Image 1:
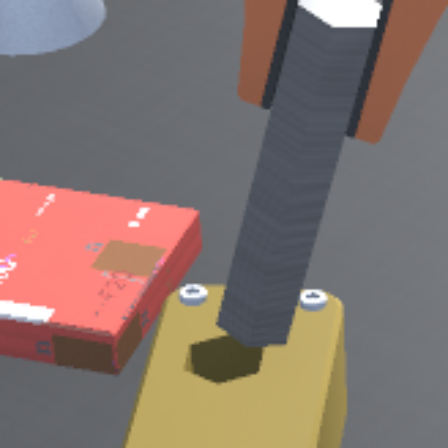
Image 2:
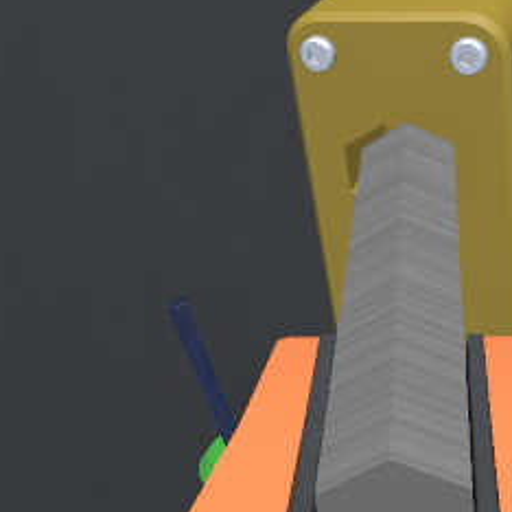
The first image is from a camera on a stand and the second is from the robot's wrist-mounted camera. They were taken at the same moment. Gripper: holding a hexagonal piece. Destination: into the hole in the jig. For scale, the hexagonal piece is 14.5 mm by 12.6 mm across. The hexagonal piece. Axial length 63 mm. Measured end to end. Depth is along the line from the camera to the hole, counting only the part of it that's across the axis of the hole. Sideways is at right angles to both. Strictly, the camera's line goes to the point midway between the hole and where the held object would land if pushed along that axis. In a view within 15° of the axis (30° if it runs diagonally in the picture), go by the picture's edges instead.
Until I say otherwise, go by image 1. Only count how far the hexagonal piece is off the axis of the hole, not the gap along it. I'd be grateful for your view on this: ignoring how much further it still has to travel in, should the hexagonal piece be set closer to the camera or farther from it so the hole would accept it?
closer
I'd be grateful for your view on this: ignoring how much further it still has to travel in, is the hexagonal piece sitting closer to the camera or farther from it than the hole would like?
farther
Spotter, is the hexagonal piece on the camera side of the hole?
No
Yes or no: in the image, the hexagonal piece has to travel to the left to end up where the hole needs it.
Yes
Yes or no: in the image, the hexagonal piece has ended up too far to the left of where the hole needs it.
No
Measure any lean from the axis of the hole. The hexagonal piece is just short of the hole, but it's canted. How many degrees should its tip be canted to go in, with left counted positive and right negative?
-15°
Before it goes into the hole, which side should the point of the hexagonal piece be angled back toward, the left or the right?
It should be angled back toward the right.
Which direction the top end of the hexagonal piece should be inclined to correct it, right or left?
It should be inclined to the left.
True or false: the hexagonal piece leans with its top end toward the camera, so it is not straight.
True
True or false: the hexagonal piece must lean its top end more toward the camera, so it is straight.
False
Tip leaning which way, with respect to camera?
Away from the camera.
